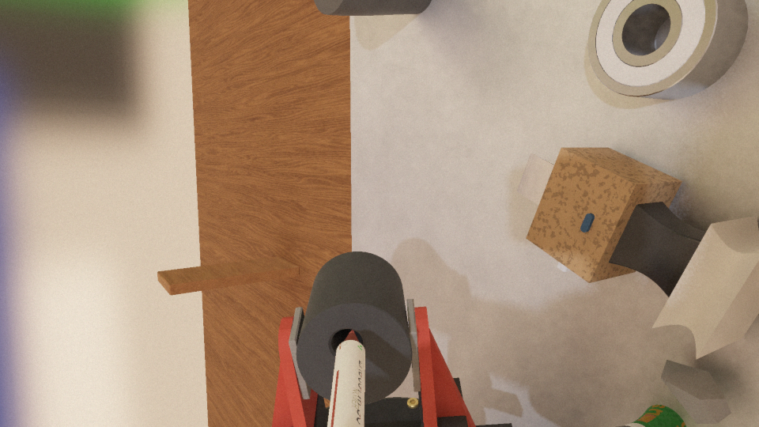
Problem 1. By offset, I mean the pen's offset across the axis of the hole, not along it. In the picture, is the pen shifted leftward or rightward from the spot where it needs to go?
It's shifted rightward.
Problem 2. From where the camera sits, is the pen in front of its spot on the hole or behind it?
in front
